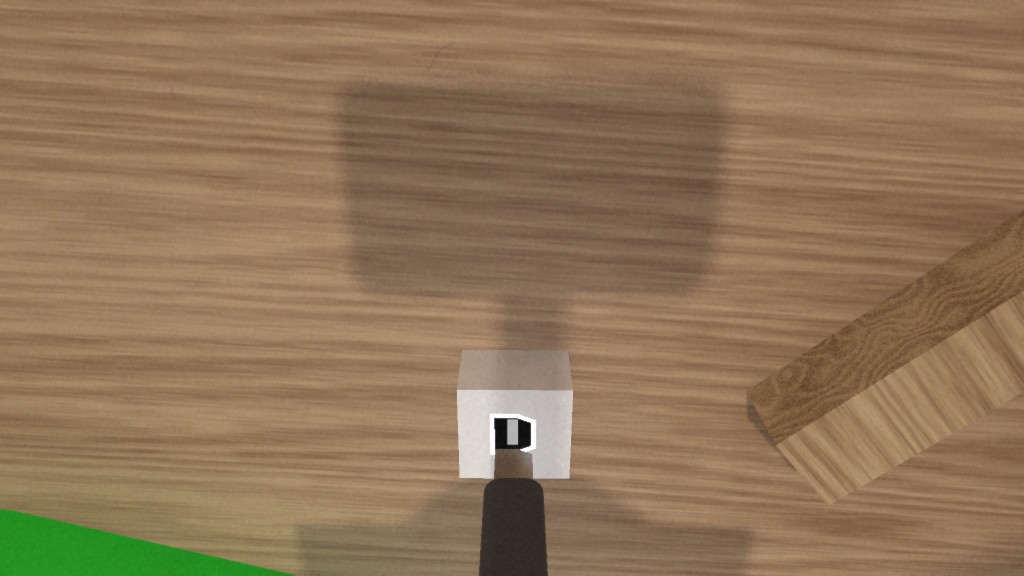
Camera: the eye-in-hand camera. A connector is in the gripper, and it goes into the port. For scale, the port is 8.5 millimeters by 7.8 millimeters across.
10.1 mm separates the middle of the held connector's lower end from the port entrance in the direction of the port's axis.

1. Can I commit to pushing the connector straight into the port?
Yes. It's lined up and straight, so push it straight in.
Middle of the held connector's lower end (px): (513, 464)
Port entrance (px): (512, 434)
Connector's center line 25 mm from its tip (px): (513, 559)
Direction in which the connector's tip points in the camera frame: [0.01, -0.41, 0.91]
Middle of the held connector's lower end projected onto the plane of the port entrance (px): (513, 434)
